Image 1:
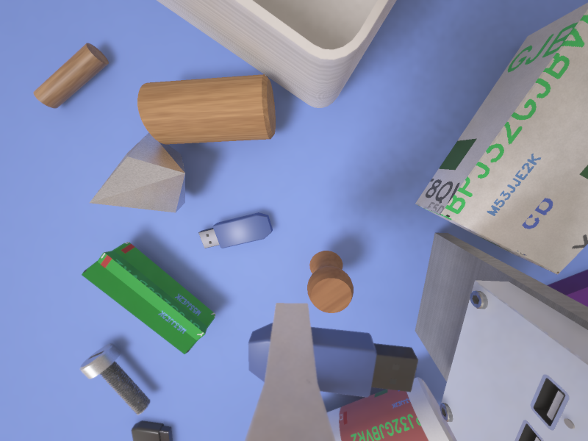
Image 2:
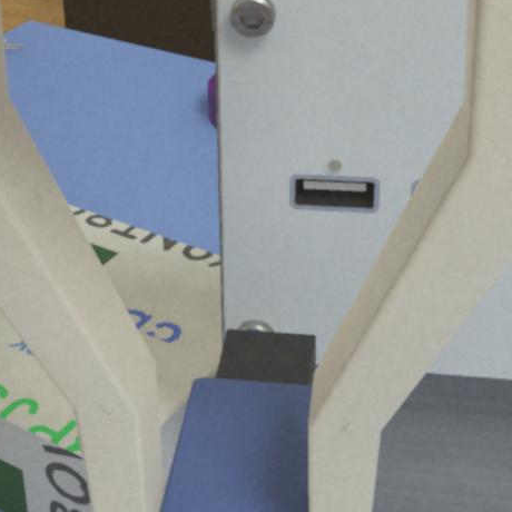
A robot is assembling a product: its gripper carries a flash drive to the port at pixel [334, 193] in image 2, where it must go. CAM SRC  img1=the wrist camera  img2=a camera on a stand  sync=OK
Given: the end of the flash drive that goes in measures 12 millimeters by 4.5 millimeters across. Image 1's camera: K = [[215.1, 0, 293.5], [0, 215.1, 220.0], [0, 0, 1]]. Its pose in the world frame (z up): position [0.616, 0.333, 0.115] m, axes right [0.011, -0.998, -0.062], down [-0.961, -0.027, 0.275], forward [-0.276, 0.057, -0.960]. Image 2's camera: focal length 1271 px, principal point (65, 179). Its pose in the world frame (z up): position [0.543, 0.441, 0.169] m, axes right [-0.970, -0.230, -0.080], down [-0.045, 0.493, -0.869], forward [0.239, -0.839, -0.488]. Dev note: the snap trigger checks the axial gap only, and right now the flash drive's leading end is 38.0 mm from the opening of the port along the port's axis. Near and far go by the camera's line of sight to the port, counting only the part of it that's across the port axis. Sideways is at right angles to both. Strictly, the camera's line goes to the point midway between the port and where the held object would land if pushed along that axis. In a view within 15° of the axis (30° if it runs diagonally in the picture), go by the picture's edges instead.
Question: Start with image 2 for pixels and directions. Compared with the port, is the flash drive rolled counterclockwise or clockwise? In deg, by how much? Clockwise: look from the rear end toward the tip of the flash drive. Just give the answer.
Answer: counterclockwise, 1 degree
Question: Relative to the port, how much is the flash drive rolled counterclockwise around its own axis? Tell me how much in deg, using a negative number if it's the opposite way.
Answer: 1
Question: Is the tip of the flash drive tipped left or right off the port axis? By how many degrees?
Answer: right, 1 degree
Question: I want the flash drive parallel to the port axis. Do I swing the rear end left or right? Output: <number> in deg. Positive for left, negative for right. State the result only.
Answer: -1
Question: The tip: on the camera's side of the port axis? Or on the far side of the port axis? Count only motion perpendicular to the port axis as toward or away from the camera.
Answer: far side
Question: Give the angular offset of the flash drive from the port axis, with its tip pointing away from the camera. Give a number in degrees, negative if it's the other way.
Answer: -2
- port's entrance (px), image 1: (548, 401)
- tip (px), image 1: (411, 369)
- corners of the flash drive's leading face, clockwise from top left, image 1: (412, 346), (419, 360), (411, 392), (405, 378)
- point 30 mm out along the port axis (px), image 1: (439, 394)
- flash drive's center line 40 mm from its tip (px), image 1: (278, 353)
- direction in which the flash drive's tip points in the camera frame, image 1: [0.99, 0.06, -0.09]
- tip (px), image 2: (271, 343)
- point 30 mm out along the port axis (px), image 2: (323, 301)
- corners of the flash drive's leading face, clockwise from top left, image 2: (226, 327), (316, 333), (316, 359), (228, 353)
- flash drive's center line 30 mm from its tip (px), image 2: (241, 505)
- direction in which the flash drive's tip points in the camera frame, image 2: [0.25, -0.53, 0.81]
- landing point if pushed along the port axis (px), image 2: (293, 201)
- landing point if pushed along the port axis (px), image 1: (548, 378)
